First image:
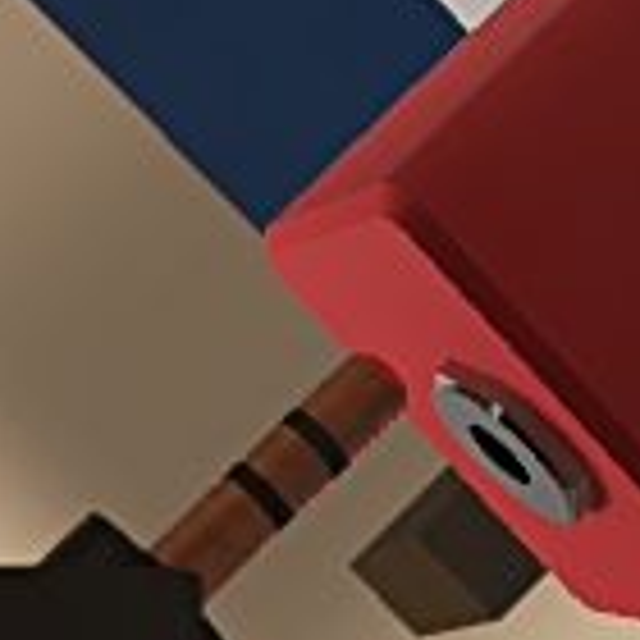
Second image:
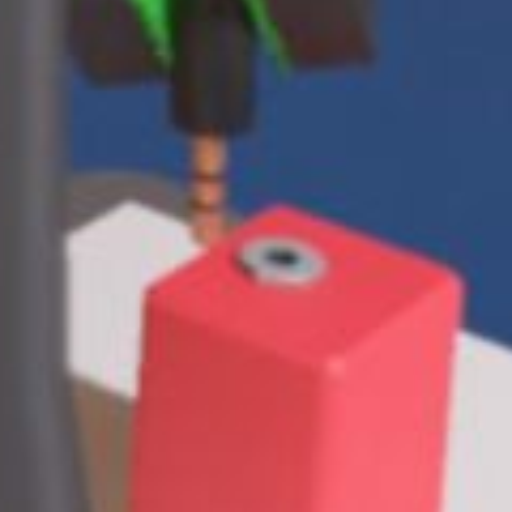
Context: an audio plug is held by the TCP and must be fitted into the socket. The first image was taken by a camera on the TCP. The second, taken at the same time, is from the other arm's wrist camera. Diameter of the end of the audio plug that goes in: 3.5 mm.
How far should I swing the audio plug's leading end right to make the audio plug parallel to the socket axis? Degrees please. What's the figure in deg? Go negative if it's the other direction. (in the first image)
-1

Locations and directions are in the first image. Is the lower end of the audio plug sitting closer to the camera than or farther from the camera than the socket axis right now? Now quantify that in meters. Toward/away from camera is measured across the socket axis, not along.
0.0068 m closer
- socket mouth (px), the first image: [500, 453]
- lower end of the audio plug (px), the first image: [387, 373]
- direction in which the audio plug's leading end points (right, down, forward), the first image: [0.72, -0.66, 0.20]
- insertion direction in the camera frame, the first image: [0.71, -0.68, 0.18]
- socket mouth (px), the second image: [281, 257]
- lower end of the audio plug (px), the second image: [205, 242]
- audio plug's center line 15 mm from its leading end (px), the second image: [211, 111]
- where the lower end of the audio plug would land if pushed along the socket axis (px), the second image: [203, 265]
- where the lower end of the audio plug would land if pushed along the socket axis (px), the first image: [428, 332]
